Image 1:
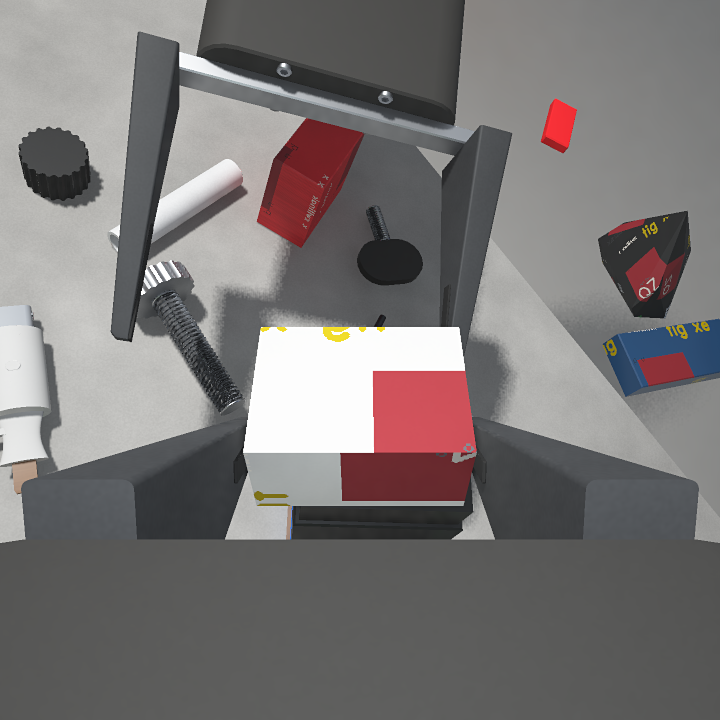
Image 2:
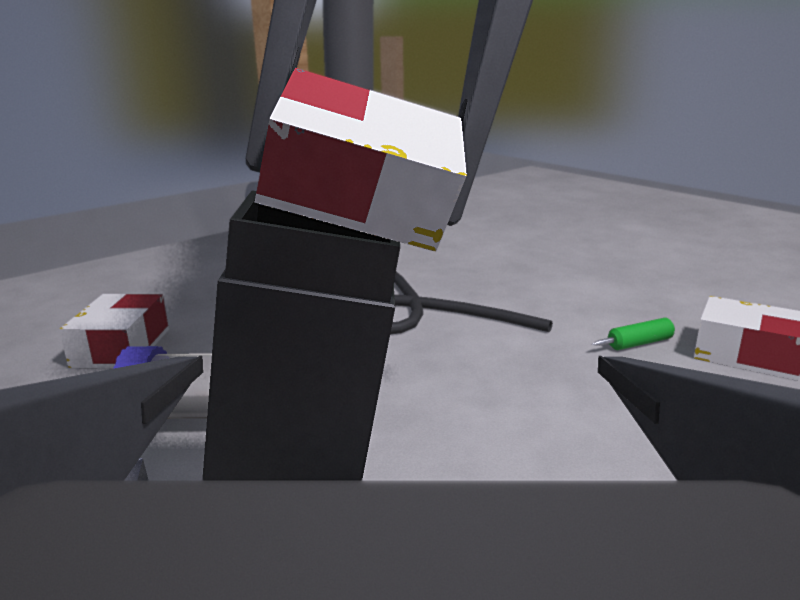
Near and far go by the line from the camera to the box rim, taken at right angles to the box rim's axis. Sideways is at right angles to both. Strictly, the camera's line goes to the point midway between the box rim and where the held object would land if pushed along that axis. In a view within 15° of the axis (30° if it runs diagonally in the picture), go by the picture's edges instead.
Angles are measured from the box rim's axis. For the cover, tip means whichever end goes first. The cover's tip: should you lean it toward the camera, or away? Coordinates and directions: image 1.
away
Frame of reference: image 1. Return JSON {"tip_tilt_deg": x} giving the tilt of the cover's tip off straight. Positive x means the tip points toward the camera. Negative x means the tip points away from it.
{"tip_tilt_deg": 12.1}
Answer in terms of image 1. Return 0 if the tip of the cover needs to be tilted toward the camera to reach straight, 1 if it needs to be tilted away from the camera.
1
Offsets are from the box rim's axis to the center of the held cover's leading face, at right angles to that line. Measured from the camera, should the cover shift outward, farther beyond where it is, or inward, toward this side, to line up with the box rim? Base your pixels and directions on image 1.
Outward
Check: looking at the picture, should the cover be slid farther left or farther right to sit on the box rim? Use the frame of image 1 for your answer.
Farther right
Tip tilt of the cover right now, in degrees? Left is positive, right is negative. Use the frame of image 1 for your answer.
-11.6°
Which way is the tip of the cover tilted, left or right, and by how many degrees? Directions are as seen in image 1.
Right, 11.6 degrees
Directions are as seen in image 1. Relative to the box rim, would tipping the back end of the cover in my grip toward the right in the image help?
Yes
